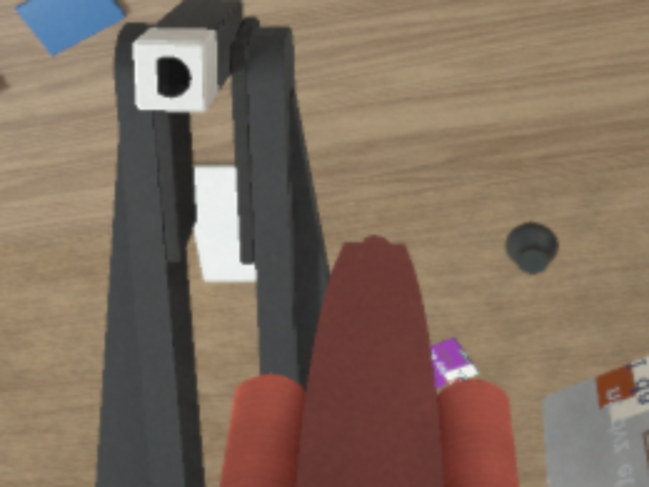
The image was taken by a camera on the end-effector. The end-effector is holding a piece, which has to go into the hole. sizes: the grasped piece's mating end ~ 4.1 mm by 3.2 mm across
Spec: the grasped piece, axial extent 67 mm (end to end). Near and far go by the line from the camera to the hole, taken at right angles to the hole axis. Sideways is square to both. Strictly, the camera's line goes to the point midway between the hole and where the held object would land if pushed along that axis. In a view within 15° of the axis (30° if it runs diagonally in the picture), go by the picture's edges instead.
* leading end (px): (374, 252)
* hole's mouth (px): (169, 77)
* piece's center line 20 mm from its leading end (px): (372, 351)
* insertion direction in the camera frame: [0.06, -0.28, 0.96]
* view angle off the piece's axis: 25 deg
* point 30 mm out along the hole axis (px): (71, 187)
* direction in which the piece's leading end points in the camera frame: [0.02, -0.28, 0.96]

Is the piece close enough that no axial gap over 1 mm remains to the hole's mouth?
yes
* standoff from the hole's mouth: 0.2 mm
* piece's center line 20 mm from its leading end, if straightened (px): (364, 352)
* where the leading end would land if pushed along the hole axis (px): (374, 251)

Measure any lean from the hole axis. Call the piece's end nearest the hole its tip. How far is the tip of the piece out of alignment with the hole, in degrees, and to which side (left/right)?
2 degrees, left

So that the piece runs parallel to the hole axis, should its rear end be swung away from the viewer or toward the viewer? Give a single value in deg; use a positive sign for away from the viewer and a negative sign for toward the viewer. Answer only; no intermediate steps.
1

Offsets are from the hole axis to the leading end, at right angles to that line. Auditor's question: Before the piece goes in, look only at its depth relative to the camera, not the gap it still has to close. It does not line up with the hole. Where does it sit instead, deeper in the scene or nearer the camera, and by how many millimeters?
Deeper in the scene, 9.9 mm

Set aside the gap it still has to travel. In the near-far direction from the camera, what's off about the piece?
It's too far from the camera.

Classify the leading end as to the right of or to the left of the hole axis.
right

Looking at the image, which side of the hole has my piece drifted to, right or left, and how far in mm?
Right, 26.4 mm

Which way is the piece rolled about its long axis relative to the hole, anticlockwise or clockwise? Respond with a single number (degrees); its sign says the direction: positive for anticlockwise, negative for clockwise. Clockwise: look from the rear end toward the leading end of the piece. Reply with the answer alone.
0
